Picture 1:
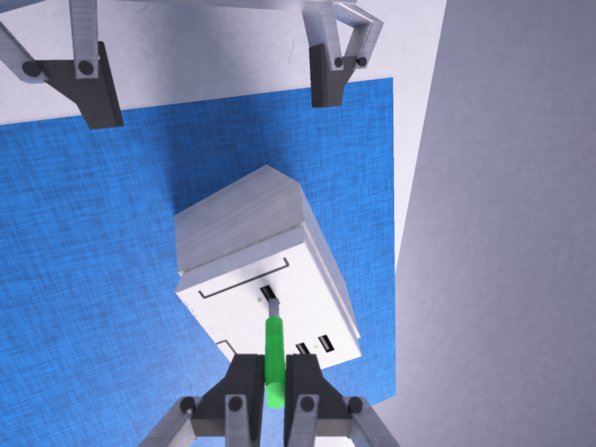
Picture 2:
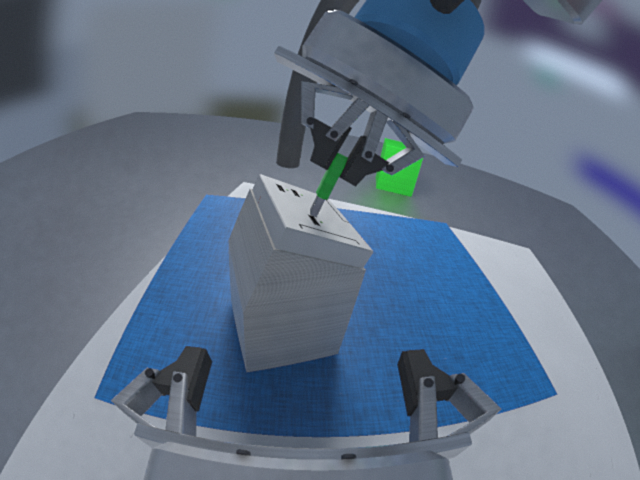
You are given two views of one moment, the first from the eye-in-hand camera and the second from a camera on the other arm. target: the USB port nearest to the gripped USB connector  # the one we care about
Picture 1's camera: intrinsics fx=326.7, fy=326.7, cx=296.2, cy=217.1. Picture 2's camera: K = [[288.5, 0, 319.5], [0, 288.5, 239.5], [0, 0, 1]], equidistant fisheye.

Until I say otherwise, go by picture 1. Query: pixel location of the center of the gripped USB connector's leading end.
(274, 307)
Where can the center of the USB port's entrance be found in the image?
(270, 296)
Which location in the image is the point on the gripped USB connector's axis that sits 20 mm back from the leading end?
(274, 346)
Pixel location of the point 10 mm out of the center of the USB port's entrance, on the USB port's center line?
(269, 312)
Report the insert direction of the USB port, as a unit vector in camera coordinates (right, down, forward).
[-0.04, -0.45, 0.89]
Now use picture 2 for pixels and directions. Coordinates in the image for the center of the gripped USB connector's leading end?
(313, 213)
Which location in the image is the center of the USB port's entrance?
(314, 220)
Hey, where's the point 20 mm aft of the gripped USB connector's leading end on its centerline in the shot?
(327, 184)
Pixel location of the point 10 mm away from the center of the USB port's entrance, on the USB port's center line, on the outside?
(321, 206)
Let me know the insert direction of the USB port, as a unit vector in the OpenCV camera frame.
[-0.46, 0.81, 0.37]
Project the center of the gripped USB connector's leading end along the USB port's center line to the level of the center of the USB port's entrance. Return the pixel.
(311, 216)
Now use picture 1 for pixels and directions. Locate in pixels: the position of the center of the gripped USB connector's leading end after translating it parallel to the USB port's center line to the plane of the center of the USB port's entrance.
(274, 304)
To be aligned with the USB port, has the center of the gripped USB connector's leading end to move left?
Yes
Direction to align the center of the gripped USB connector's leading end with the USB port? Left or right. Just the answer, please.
Left
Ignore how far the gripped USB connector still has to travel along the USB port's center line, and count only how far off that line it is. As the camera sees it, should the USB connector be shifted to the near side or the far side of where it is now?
the near side
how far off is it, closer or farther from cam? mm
farther, 5 mm
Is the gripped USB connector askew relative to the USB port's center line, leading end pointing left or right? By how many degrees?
2 deg left
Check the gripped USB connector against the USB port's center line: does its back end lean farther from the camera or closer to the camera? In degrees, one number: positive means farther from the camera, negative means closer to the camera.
6
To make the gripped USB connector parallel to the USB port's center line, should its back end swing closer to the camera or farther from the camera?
Closer
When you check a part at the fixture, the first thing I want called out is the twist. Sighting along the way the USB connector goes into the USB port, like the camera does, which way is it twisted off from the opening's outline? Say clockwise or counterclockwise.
clockwise
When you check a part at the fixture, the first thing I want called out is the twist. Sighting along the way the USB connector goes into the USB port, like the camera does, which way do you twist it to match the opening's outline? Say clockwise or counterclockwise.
counterclockwise
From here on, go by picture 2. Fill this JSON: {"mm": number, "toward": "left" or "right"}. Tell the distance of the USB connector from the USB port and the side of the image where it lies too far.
{"mm": 2, "toward": "left"}
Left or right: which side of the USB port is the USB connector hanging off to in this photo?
left
